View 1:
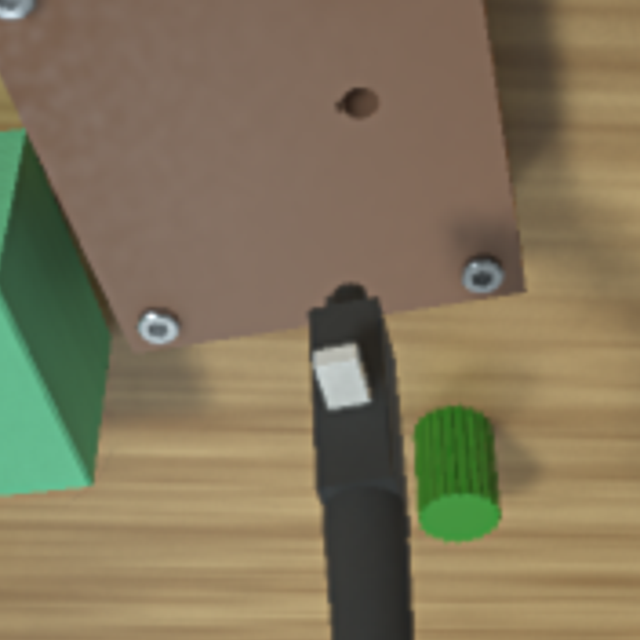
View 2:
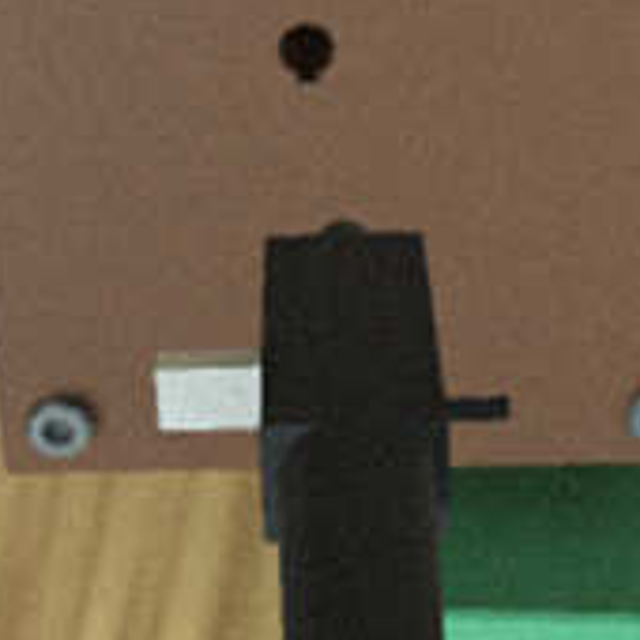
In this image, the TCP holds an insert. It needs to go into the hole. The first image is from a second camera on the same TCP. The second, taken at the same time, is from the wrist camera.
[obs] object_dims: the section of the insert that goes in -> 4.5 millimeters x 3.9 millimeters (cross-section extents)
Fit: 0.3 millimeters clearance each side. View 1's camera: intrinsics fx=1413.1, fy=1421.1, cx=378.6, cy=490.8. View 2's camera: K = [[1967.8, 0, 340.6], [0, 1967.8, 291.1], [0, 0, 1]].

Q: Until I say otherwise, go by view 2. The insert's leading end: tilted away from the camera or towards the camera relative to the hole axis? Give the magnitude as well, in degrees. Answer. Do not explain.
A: 2.0 degrees away
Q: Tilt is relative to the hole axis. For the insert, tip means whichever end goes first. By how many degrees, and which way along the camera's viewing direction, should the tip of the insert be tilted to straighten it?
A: 2.0° toward the camera
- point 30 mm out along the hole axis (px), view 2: x=299, y=225
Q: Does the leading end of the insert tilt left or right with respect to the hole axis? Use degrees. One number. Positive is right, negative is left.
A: -1.4
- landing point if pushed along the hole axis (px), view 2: x=343, y=75
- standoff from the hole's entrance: 2.9 cm
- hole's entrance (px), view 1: x=360, y=103
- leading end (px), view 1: x=350, y=294
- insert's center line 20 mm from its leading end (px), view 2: x=350, y=396
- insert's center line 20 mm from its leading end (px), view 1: x=359, y=439
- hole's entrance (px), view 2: x=306, y=50
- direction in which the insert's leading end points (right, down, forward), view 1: [-0.06, -0.80, 0.60]
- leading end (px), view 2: x=342, y=244
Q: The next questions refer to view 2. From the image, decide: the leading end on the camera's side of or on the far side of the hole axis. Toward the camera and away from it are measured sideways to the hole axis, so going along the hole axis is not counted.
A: far side
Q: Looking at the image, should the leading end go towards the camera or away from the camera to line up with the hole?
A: towards
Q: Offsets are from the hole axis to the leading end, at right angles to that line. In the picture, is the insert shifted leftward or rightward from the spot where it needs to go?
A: It's shifted rightward.
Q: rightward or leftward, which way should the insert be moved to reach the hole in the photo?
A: leftward
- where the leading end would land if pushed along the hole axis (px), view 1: x=347, y=126
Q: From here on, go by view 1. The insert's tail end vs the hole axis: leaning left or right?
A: right
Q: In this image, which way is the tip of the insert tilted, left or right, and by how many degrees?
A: Left, 2.1 degrees
